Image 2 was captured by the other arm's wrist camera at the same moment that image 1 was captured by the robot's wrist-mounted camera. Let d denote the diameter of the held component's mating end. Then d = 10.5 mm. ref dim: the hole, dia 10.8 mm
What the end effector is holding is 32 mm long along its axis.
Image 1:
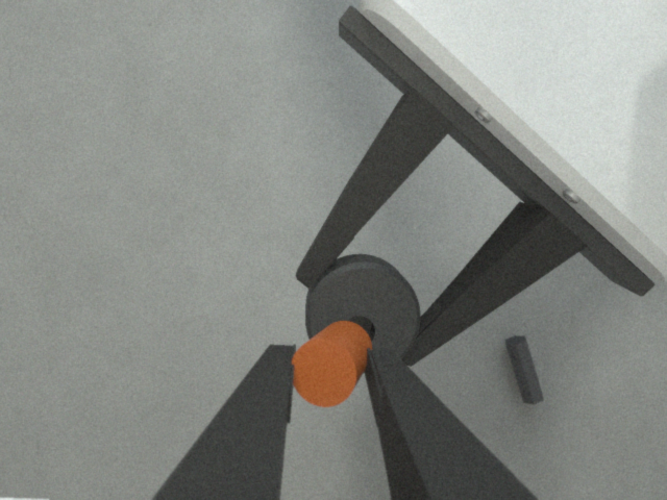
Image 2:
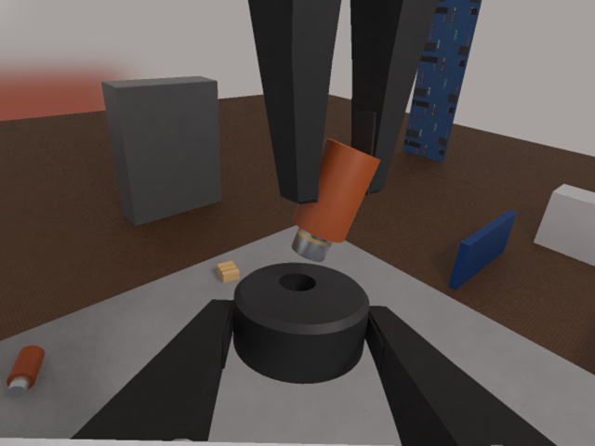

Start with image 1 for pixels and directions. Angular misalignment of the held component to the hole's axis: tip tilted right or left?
Right
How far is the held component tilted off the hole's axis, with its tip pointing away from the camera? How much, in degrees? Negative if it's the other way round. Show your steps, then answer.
Tip at (350, 342)
30 mm back along its center line: (325, 370)
If it were straight, that would be at (361, 390)
The difference has a component of 26.3 px closer to the camera
At about 3.92 px/mm, that's 26.3 / 3.92 = 6.7 mm
Its back end leans asin(6.7 / 30) = 13° that way, so its tip points farther from the camera
Final answer: 13
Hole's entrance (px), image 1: (358, 332)
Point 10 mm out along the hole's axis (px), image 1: (362, 343)
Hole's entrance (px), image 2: (297, 281)
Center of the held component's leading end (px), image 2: (307, 253)
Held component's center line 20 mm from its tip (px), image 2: (334, 190)
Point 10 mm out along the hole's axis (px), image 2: (299, 250)
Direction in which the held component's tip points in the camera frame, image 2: [-0.38, 0.90, 0.22]
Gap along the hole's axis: 8.1 mm
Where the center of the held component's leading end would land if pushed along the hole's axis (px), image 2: (305, 278)
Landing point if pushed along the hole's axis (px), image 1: (347, 333)
